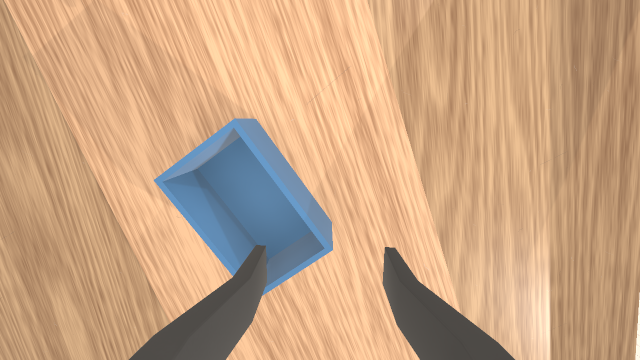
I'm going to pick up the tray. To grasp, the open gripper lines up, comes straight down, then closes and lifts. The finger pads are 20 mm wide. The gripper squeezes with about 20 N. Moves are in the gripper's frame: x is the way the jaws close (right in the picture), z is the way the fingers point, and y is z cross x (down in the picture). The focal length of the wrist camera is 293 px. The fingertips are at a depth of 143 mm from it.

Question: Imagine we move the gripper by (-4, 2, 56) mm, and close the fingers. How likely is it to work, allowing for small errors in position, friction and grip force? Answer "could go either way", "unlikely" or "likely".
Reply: likely

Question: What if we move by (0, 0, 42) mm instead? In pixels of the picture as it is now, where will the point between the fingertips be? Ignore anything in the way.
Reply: (325, 232)

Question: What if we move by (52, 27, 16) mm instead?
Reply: (418, 296)

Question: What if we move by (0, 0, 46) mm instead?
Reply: (325, 230)

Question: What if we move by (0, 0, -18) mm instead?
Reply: (323, 285)

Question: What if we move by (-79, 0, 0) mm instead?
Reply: (164, 262)

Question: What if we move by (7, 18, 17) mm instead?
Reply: (337, 280)

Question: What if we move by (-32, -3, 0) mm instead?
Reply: (259, 257)

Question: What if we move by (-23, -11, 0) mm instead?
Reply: (276, 244)
